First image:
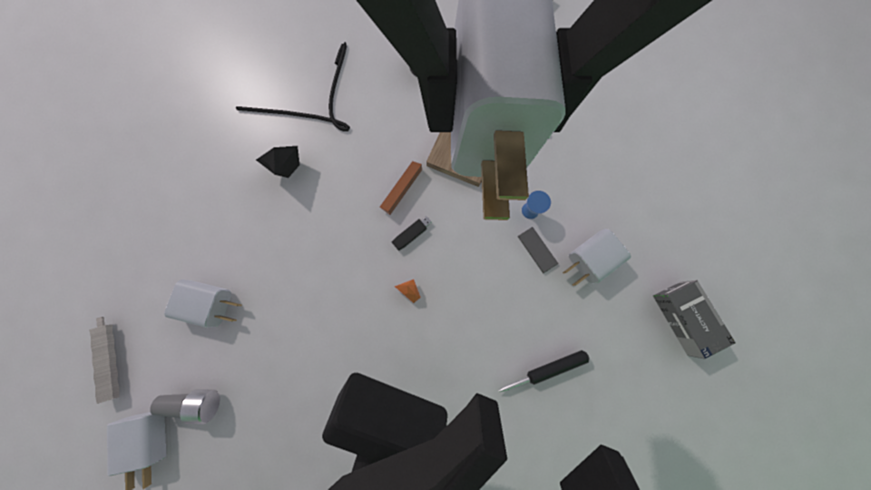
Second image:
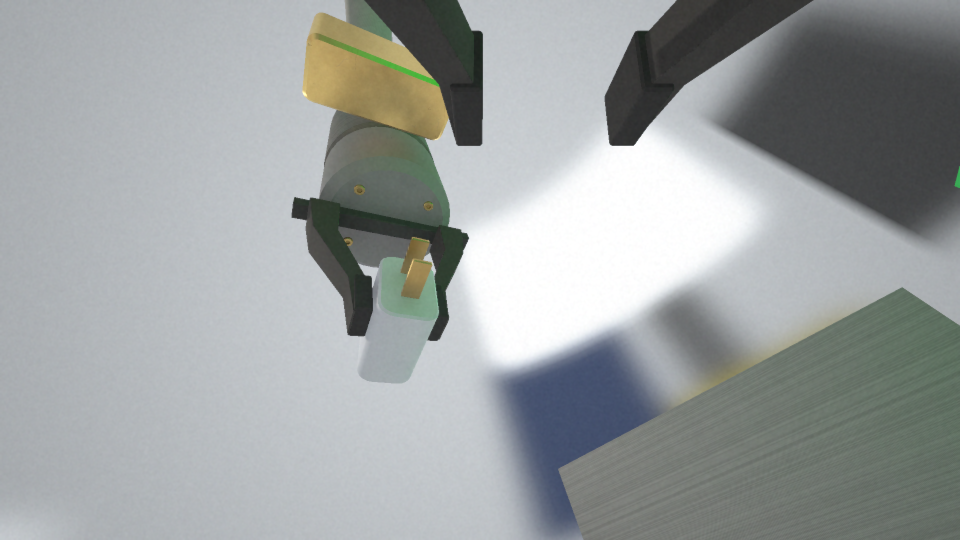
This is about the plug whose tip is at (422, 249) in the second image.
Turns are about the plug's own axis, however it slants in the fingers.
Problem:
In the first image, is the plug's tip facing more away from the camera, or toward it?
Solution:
Toward

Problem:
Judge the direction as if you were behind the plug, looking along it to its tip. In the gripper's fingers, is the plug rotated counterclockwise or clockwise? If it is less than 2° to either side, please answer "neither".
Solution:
Counterclockwise

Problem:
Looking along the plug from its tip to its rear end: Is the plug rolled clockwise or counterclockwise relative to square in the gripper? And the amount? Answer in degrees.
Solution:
Clockwise, 5°
